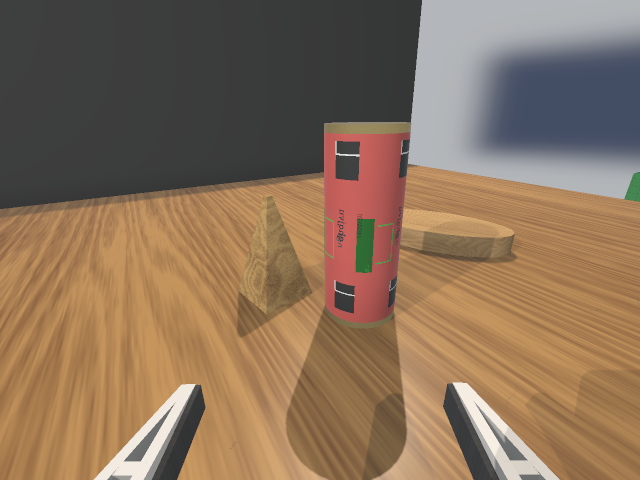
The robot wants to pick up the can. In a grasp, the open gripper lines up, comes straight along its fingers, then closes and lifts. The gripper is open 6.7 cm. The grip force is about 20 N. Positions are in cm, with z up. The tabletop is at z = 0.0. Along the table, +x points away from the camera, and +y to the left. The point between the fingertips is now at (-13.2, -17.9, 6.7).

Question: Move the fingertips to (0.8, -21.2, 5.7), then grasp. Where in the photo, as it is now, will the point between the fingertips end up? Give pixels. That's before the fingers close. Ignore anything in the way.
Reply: (368, 239)

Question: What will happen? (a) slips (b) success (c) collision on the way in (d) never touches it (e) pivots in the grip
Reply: b
